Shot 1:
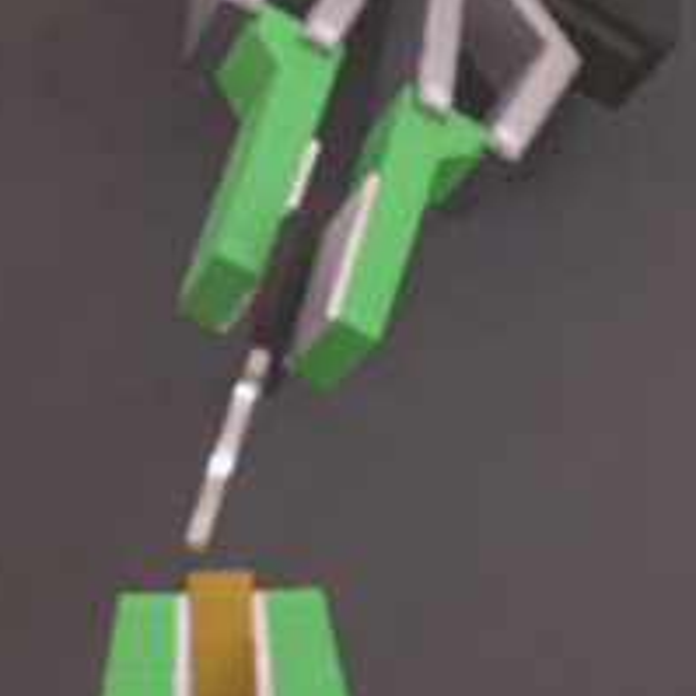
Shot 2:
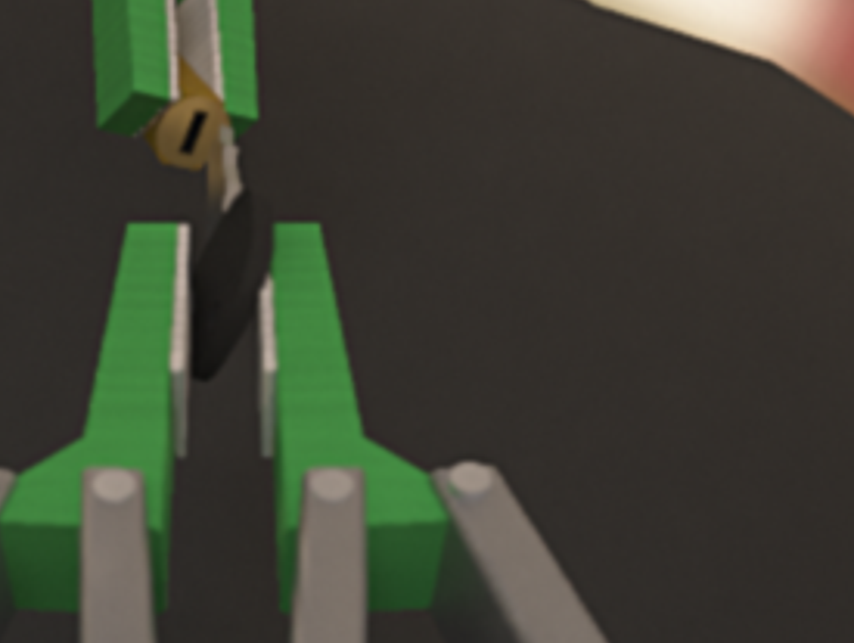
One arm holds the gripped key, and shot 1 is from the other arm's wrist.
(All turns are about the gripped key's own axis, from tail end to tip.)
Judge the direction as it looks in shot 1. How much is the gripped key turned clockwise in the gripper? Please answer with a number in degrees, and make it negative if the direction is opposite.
-25

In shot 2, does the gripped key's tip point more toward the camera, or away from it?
away

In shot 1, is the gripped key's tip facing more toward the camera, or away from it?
toward
